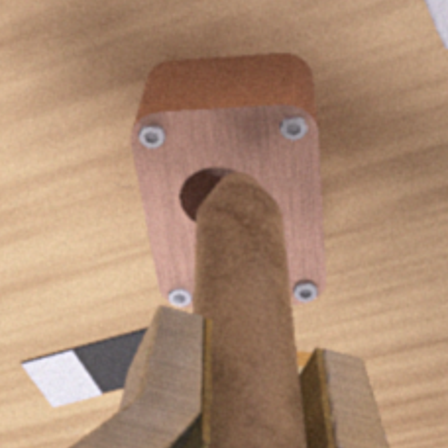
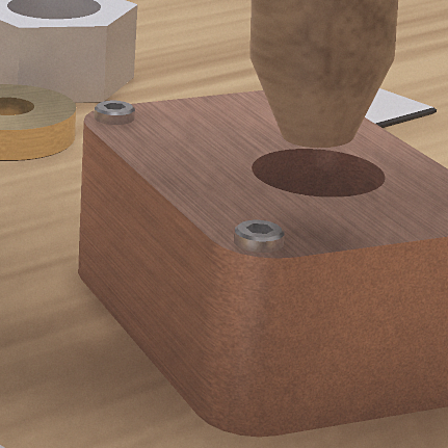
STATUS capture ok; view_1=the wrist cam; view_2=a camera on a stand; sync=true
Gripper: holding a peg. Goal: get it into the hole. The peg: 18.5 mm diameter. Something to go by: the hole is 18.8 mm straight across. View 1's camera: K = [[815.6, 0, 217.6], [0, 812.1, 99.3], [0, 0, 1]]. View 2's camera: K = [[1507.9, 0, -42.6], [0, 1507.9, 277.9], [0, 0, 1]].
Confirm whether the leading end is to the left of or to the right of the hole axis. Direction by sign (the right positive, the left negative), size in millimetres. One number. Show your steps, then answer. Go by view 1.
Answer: Leading end at (238, 189), hole at (217, 198)
Gap along the axis ≈ 9.6 mm
Pushed straight in, it lands at (240, 165)
Its miss has a component of 19.5 px to the right
Scale that way ≈ 4.2 px/mm
Offset = 19.5 / 4.2 = 4.6 mm
=> 4.6
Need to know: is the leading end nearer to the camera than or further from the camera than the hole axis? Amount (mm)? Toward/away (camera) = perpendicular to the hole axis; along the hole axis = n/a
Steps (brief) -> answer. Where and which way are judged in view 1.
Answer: View 1: leading end at (238, 189), hole at (217, 198)
View 2: leading end at (318, 135), hole at (317, 171)
Let g be the gap along the axis, d the offset away from view 1's camera, and s the offset to the right in view 1
s ≈ 4.6 mm
In view 1 it looks -2.6 mm out along the axis: 0.6 g + 0.8 d - 0.02 s = -2.6
In view 2 it looks 4.9 mm out along the axis: 0.93 g + 0.34 d - 0.13 s = 4.9
Solving: g = 9.7 mm, d = -10.4 mm
=> Nearer, 10.4 mm
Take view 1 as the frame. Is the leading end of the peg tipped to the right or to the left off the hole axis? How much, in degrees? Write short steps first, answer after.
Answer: Leading end at (238, 189)
50 mm back along its center line: (243, 365)
If it were straight, that would be at (227, 360)
The difference has a component of 16.6 px to the right
At about 5.83 px/mm, that's 16.6 / 5.83 = 2.8 mm
Its back end leans asin(2.8 / 50) = 3° that way, so its leading end points to the left
=> Left, 3 deg
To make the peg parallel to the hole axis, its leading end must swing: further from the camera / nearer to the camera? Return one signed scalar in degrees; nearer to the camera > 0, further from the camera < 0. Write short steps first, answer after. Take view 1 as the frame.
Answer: If it were straight, the peg would be seen about 36° from end-on
It's seen about 37° from end-on
Its back end leans 37 - 36 = 1° further from the camera, so its leading end points nearer to the camera
=> -1
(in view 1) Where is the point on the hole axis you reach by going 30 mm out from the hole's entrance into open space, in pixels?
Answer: (209, 284)
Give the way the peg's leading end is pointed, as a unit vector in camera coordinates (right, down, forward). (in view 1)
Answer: [0.00, -0.51, 0.86]
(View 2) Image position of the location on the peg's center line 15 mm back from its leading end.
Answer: (322, 26)
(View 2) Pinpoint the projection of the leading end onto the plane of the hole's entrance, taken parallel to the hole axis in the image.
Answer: (310, 201)
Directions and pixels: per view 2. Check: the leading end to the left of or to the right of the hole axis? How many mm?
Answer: Left, 0.5 mm
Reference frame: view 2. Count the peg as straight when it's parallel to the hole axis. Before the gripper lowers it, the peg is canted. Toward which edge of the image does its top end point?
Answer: Left
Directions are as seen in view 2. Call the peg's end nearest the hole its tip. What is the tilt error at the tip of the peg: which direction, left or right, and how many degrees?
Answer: Right, 3°
